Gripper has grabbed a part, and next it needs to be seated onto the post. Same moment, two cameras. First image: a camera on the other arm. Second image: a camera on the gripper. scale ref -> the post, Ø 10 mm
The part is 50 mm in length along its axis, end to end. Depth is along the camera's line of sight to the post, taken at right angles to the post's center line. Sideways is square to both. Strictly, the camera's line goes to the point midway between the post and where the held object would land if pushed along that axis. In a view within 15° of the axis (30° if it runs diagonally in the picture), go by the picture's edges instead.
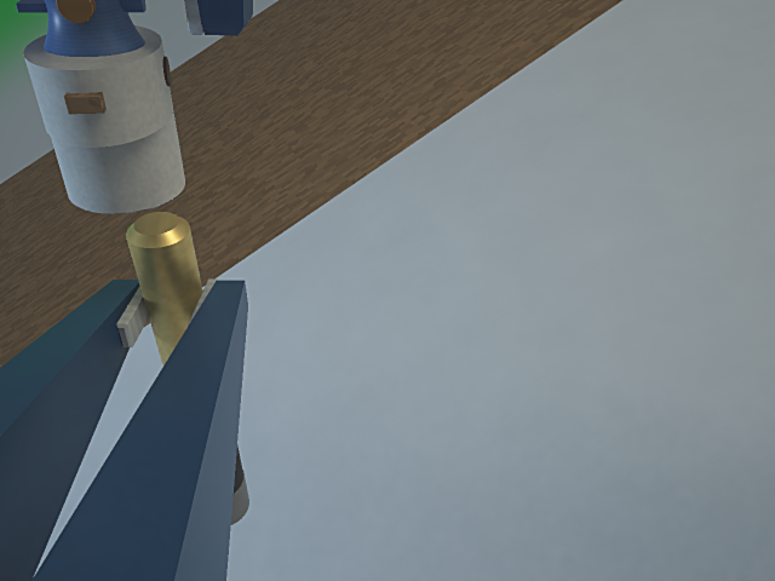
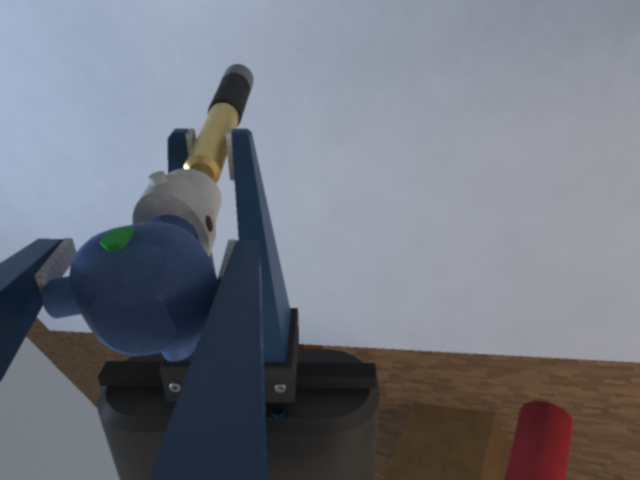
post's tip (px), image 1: [156, 223]
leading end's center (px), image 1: [128, 188]
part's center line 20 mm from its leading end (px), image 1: [97, 49]
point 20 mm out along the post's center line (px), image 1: [127, 102]
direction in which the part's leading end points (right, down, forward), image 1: [-0.04, 0.81, 0.59]
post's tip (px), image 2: [201, 174]
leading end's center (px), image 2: [190, 196]
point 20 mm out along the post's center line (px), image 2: [185, 213]
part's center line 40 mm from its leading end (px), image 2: [148, 289]
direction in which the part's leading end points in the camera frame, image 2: [-0.01, -0.54, 0.84]
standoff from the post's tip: 8 mm
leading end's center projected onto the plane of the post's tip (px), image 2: [195, 182]
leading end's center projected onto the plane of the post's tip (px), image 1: [140, 231]

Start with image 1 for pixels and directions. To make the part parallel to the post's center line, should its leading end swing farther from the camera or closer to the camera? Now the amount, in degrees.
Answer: farther, 2.8°

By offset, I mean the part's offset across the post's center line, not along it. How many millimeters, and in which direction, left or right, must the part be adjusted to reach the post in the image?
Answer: 3 mm, right

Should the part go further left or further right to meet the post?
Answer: right

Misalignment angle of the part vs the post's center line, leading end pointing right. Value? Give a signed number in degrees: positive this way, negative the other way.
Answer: -1.7

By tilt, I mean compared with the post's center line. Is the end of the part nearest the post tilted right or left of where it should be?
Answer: left
